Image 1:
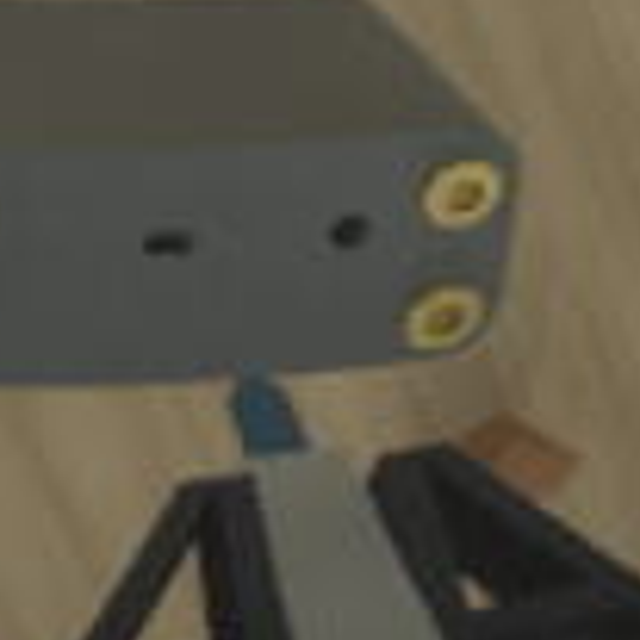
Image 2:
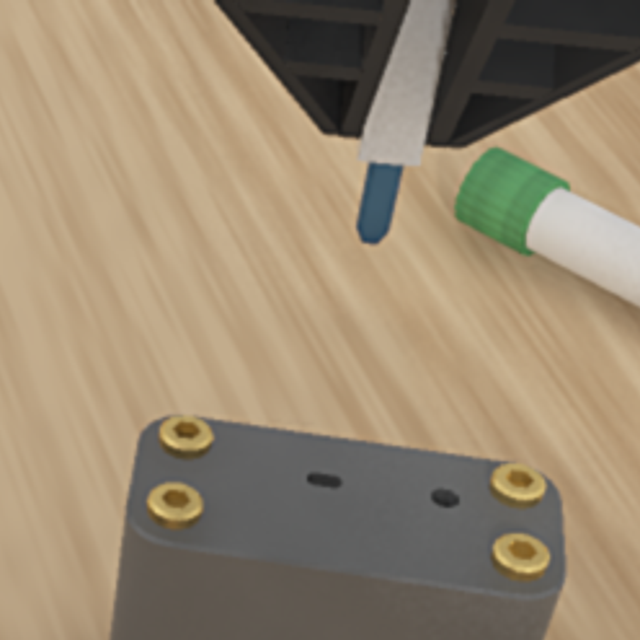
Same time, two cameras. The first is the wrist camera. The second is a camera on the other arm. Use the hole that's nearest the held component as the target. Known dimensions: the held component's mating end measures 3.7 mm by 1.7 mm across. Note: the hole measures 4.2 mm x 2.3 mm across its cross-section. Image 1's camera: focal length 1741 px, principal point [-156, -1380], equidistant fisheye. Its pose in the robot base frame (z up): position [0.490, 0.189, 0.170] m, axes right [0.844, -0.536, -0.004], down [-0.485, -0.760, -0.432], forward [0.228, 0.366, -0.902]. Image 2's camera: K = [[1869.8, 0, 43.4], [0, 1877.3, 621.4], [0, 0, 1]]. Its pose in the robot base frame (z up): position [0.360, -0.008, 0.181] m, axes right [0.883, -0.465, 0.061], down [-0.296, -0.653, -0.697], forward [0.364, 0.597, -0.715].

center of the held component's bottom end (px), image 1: [251, 384]
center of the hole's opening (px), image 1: [169, 243]
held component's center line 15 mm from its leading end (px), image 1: [303, 514]
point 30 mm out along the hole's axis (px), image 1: [250, 436]
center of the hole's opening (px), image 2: [324, 480]
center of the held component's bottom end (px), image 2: [369, 241]
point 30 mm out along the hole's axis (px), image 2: [373, 263]
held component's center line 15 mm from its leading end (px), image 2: [396, 116]
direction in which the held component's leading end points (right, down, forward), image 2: [-0.05, 0.68, 0.73]
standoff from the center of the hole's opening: 0.0298 m
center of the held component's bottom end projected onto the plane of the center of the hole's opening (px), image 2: [322, 456]
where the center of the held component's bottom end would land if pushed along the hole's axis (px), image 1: [169, 199]
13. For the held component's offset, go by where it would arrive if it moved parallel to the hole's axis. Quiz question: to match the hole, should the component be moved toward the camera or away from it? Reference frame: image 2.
Toward it
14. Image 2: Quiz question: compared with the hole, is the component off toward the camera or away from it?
Away from it
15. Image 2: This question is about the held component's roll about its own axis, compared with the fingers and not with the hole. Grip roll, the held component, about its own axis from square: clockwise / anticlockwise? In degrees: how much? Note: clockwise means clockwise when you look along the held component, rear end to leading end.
Can't tell exactly from this view: probably between 14 deg clockwise and 15 deg anticlockwise. I'd look again from closer, or from another side.
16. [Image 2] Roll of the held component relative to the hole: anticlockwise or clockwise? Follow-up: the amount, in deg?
Unclear from this view: probably between 6 deg clockwise and 23 deg anticlockwise. I'd look again from closer, or from another side.
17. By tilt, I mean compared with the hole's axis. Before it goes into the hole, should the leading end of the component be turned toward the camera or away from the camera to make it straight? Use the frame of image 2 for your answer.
toward
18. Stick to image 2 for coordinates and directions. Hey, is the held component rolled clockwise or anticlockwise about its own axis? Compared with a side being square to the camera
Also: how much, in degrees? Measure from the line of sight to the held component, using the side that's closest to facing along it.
Can't tell exactly from this view: somewhere between 3 deg anticlockwise and 33 deg anticlockwise. I'd look again from closer, or from another side.
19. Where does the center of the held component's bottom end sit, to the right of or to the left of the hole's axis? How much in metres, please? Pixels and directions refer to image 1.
0.0013 m right
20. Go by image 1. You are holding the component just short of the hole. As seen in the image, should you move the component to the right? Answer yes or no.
No
